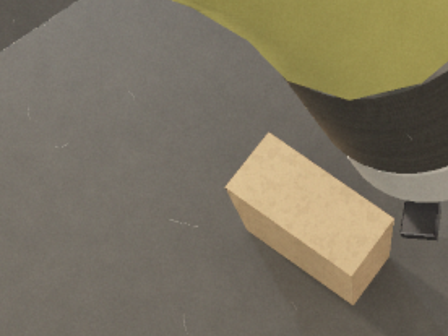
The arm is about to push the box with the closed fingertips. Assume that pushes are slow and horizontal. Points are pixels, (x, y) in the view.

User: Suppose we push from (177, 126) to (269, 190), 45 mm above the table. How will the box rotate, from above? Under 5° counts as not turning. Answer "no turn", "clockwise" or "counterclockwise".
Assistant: no turn
